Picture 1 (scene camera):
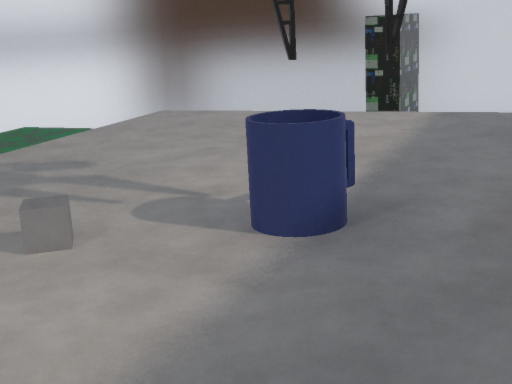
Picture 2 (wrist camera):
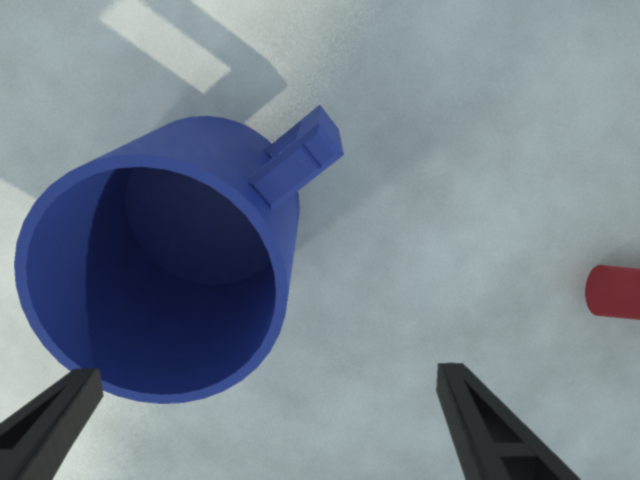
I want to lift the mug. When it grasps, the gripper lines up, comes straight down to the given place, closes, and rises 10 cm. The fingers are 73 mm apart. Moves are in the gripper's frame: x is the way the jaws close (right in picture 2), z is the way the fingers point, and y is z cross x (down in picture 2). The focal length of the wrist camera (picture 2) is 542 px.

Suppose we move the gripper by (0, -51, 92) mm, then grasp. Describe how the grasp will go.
A finger catches its edge, and pushes it aside.

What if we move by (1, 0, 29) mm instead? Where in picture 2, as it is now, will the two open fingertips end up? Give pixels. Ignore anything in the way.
(147, 319) and (419, 315)

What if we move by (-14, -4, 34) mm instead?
(94, 297) and (359, 292)
